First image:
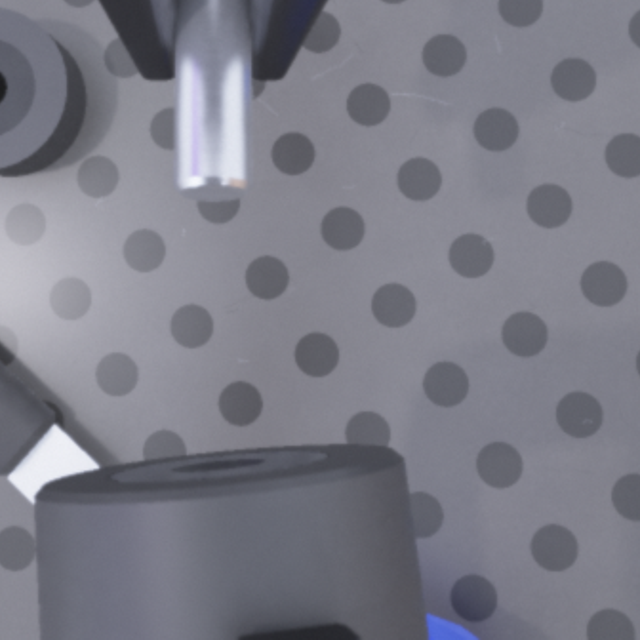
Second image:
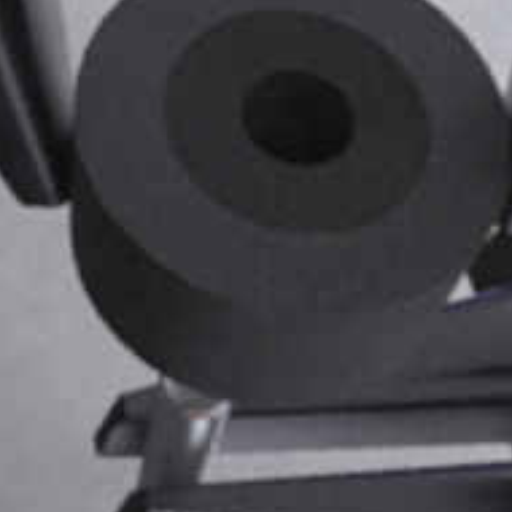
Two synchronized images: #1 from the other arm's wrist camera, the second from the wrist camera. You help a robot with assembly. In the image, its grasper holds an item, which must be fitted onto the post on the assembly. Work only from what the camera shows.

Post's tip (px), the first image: [213, 193]
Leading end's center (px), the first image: [218, 465]
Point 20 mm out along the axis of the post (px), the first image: [213, 366]
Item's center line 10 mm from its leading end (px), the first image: [228, 566]
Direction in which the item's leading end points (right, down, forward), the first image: [-0.10, -0.97, 0.22]
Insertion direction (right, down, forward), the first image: [0.00, -0.96, 0.27]
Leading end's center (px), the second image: [261, 234]
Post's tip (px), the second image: [197, 382]
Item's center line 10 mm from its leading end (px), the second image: [279, 179]
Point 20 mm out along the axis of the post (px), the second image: [222, 290]
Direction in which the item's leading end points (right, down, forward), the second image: [-0.15, 0.41, 0.90]
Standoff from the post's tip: 30.4 mm
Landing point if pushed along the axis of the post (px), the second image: [216, 384]
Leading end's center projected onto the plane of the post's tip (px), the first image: [218, 188]
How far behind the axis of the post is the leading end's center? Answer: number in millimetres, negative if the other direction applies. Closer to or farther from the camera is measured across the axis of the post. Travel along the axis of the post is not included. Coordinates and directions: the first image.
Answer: -2.3
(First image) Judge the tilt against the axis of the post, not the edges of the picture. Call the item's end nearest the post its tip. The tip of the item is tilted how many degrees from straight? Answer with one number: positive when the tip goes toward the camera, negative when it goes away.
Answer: +3°
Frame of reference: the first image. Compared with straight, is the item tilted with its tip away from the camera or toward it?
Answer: It's tilted with its tip toward the camera.
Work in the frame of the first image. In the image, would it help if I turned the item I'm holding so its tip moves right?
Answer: Yes
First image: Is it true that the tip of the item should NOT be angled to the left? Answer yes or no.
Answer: yes
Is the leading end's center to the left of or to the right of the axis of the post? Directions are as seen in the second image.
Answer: Right
